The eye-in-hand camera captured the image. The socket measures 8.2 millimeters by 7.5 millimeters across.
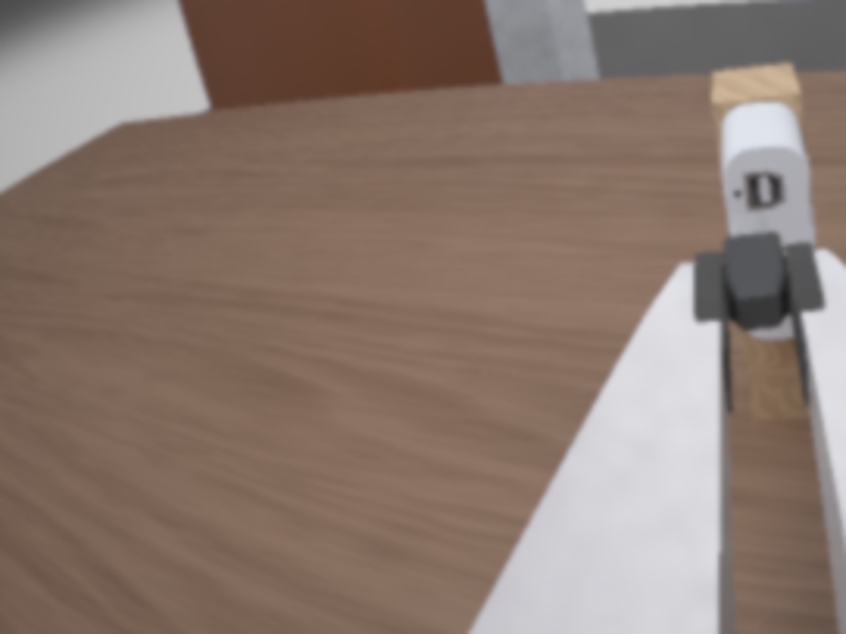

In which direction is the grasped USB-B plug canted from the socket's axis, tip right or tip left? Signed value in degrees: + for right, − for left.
-1
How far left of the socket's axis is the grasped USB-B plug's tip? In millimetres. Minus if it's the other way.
+4.2
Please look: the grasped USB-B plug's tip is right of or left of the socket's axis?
Left
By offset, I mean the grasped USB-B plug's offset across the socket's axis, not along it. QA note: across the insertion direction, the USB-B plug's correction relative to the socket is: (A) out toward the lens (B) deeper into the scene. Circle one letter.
A
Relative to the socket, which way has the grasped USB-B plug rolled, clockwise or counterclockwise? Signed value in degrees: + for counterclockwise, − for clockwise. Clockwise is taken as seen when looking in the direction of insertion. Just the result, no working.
-1
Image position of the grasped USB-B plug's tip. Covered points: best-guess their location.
[750, 230]
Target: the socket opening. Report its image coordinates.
[765, 190]
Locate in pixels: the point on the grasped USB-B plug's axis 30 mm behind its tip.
[758, 301]
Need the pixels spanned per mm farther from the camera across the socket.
3.8
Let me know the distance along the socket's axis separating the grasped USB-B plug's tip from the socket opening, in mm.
17.2 mm
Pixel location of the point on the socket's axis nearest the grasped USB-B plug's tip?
[769, 222]
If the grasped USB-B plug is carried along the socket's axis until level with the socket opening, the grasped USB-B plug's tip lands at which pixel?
[748, 197]
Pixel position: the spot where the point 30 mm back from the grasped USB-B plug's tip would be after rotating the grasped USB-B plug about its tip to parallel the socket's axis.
[755, 302]
